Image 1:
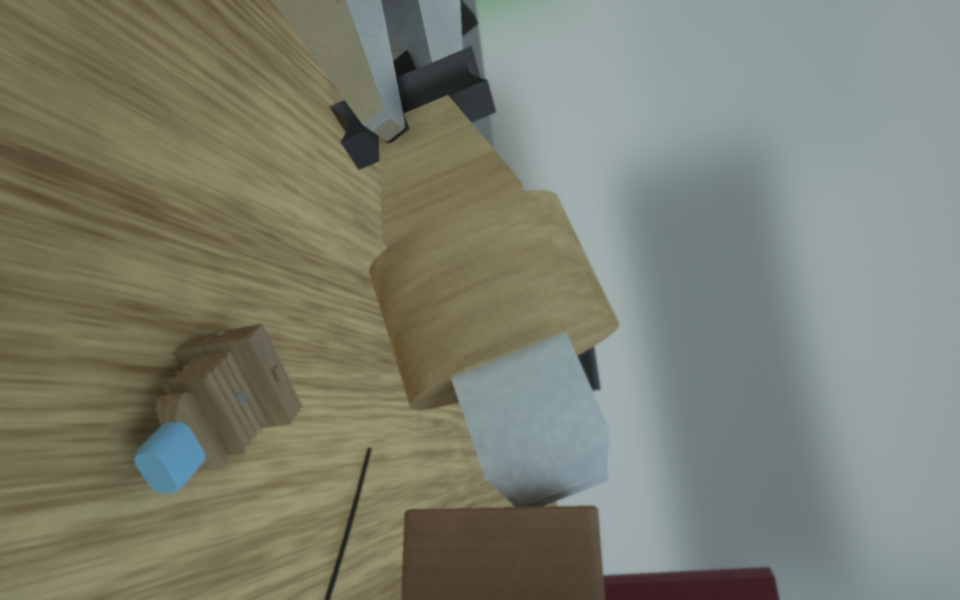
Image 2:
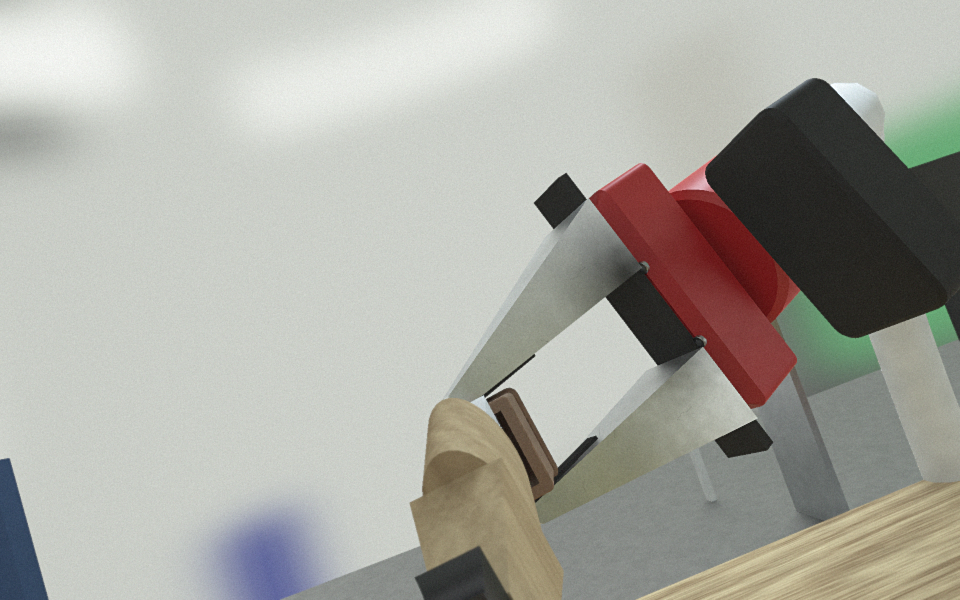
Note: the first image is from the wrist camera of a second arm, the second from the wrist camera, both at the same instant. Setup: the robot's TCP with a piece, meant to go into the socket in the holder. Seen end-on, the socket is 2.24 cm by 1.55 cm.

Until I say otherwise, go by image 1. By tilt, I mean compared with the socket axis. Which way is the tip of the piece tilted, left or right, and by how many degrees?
Right, 19 degrees

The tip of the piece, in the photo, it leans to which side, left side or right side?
right

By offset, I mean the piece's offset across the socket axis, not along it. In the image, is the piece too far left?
No

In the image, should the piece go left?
Yes

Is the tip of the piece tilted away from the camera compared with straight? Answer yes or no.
no

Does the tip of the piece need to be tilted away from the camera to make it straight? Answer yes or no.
yes

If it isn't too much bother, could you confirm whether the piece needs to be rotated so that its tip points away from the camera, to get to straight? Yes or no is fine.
Yes
